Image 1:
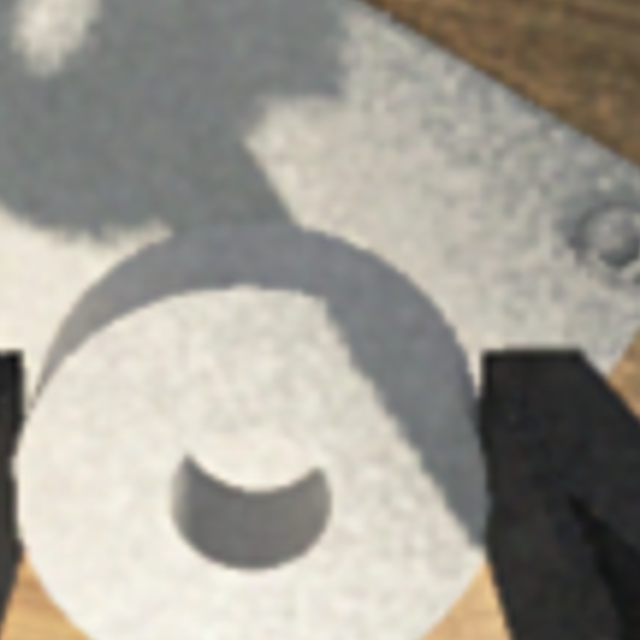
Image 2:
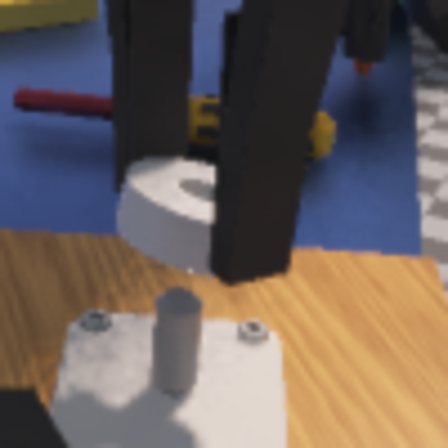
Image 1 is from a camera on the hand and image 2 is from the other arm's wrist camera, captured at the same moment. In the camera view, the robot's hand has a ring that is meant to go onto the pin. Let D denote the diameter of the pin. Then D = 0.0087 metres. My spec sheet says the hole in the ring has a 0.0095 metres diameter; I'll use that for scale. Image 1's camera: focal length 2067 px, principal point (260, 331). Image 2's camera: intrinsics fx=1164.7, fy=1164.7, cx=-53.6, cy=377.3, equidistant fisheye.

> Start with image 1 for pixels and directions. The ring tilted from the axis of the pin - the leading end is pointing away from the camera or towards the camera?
towards
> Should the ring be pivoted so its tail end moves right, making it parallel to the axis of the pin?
yes
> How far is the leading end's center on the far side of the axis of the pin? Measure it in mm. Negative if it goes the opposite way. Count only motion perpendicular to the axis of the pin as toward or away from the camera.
+1
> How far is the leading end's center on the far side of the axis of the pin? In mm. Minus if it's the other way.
+1
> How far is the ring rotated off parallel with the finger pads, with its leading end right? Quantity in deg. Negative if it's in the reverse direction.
+2.7
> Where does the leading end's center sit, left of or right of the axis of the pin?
left
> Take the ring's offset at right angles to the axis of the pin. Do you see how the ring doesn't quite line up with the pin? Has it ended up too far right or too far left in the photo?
It's ended up too far left.
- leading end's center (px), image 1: (257, 422)
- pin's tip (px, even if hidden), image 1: (272, 355)
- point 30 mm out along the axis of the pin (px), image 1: (277, 509)
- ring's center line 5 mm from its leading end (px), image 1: (253, 463)
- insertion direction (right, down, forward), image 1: [0.00, -0.26, 0.97]
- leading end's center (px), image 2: (192, 240)
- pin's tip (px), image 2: (179, 294)
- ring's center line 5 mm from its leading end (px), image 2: (199, 214)
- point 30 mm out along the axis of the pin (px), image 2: (188, 135)
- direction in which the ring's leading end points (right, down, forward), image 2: [-0.16, 0.84, 0.52]
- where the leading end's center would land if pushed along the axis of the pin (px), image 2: (188, 295)
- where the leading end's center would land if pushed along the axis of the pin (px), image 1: (256, 374)
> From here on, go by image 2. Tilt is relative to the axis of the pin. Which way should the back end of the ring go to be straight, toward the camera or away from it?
Toward the camera, by 3.8°.
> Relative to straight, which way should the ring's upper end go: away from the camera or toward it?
Its upper end should go toward the camera.
